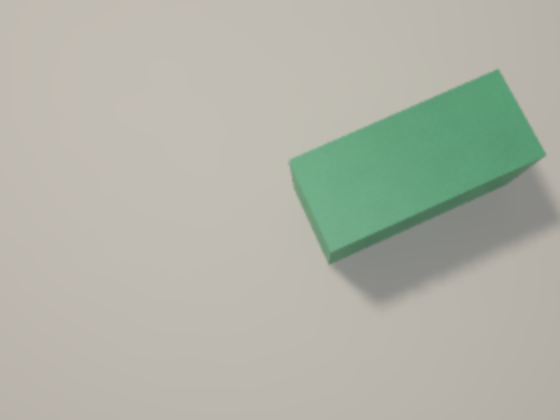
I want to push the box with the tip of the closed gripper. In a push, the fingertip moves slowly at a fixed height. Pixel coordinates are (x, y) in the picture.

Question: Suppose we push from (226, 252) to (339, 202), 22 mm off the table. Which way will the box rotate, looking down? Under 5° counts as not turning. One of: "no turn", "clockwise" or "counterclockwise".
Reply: no turn
